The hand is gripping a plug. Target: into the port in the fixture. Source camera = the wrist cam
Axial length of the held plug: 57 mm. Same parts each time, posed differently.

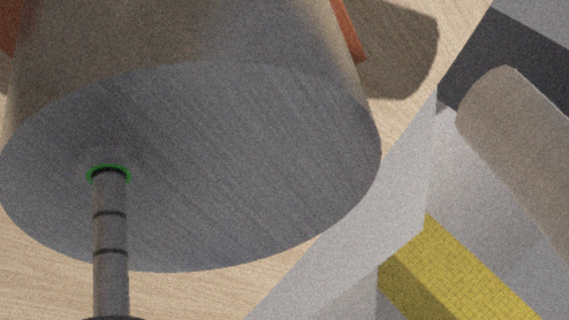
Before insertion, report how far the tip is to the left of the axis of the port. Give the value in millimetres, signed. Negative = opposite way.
0.0
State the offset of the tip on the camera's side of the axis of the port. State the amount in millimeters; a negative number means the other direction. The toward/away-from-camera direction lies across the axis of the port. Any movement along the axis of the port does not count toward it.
0.4
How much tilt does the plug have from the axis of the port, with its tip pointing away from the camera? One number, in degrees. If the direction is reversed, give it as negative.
-2.0
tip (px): (108, 176)
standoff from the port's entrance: 0.2 mm

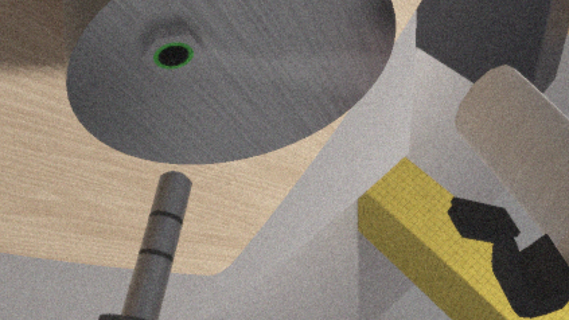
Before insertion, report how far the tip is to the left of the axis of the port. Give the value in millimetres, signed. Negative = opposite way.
3.8
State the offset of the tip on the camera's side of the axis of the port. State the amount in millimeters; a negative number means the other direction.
1.0
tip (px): (176, 176)
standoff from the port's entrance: 30.5 mm

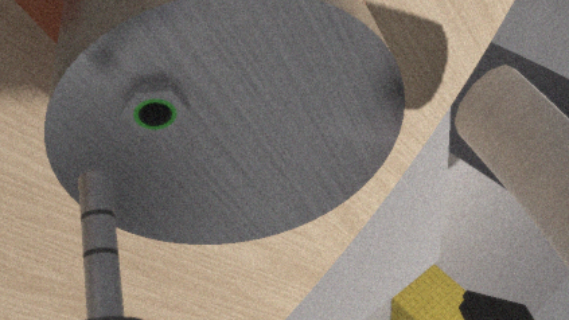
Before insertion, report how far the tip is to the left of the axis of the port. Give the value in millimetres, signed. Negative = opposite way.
12.0
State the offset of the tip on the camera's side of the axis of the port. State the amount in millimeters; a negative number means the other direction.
-1.8
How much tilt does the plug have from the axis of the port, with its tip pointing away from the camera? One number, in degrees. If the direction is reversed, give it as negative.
-10.1
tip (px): (94, 174)
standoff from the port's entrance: 14.8 mm

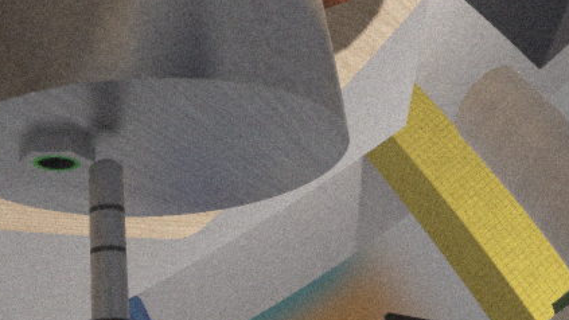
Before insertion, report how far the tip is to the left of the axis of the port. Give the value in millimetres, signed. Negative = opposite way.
-9.2
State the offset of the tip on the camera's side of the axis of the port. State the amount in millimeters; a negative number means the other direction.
1.3
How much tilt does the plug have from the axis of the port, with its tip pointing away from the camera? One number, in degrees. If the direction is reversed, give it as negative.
4.9
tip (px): (105, 164)
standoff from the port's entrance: 0.3 mm

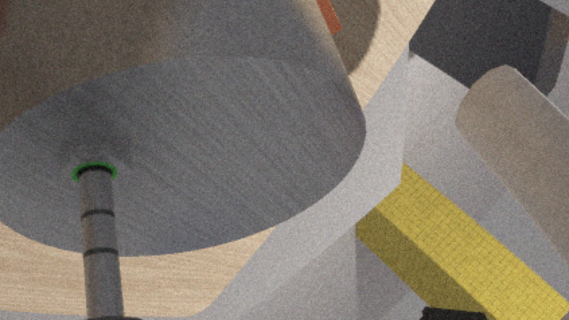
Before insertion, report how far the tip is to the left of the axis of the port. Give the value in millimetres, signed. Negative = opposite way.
0.0
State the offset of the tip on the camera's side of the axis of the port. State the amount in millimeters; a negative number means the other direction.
0.0
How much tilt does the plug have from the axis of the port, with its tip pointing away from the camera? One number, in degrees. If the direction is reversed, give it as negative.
0.0
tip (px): (94, 174)
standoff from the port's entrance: 0.1 mm

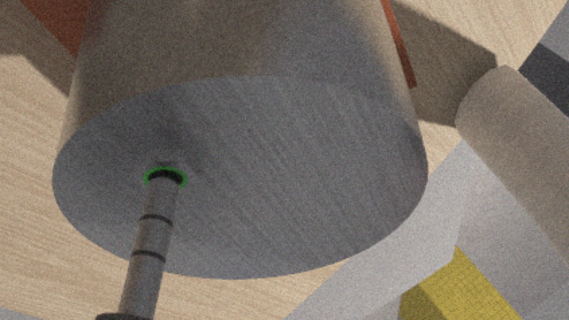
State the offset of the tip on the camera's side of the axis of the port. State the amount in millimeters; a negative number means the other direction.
1.9
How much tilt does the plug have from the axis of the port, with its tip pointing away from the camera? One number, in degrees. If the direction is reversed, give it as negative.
-0.1
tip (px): (164, 183)
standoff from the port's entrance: 2.1 mm

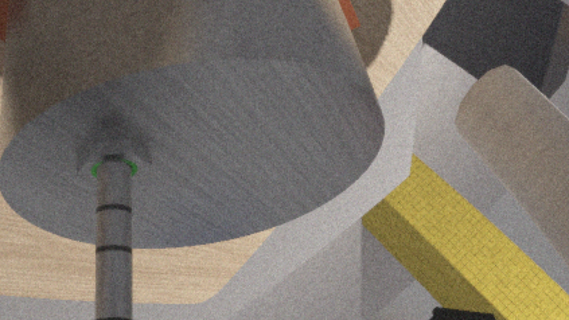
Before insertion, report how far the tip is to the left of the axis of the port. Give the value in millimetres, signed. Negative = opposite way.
0.0
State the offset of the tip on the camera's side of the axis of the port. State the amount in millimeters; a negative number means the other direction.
4.0
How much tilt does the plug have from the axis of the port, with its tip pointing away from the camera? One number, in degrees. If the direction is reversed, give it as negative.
-4.3
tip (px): (113, 164)
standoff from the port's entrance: 0.8 mm

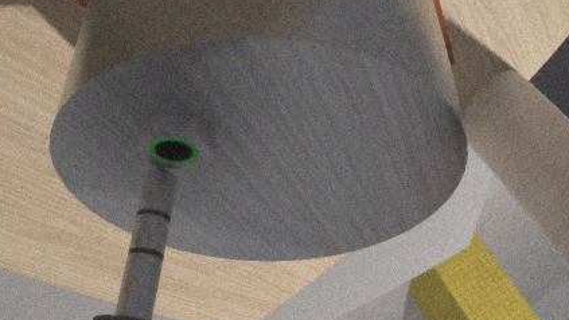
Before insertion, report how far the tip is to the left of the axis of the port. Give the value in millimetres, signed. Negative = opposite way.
1.6
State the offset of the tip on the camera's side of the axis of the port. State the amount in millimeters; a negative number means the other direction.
-8.5
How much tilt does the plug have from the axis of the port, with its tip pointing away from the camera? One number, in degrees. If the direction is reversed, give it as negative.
-1.3
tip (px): (161, 173)
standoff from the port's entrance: 0.2 mm
